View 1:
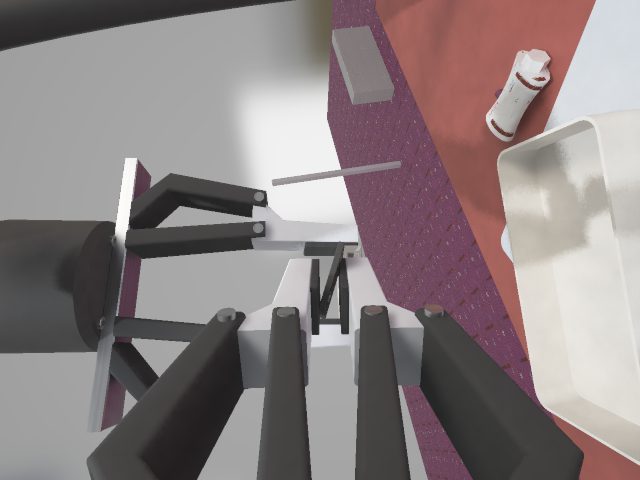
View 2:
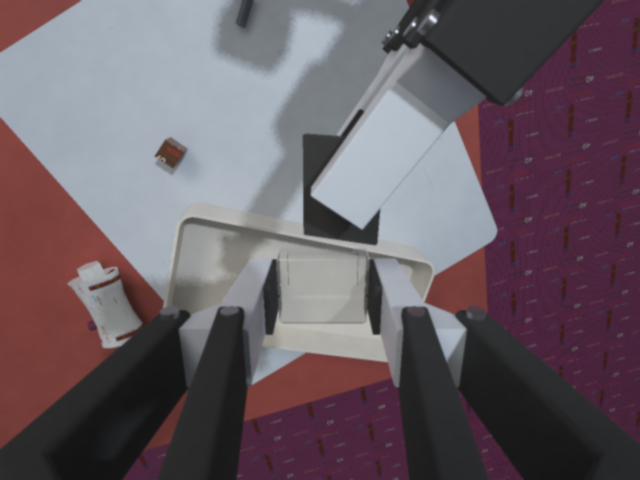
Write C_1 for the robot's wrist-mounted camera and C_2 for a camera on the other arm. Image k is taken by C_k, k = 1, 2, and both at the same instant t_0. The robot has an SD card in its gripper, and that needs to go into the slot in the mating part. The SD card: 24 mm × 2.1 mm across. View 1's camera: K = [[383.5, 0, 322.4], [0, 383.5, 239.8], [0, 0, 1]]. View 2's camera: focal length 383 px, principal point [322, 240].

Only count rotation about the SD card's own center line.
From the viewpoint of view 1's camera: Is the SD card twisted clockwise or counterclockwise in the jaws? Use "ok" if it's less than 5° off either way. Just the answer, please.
clockwise

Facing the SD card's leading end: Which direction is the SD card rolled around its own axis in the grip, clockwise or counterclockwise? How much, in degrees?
18° counterclockwise

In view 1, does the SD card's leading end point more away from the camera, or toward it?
away

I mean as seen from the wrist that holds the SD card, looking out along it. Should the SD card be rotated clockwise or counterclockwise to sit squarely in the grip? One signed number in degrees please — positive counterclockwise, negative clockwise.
18
